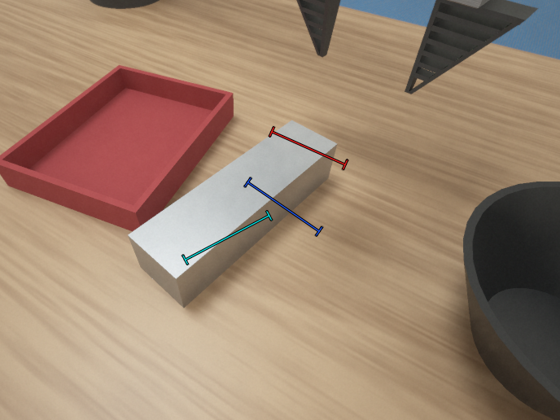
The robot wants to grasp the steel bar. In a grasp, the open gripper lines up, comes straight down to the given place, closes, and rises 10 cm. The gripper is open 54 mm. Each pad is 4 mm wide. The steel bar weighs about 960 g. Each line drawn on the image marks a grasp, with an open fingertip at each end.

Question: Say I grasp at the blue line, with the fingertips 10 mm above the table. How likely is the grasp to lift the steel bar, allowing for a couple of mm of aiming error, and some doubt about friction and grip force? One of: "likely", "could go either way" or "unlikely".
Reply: unlikely
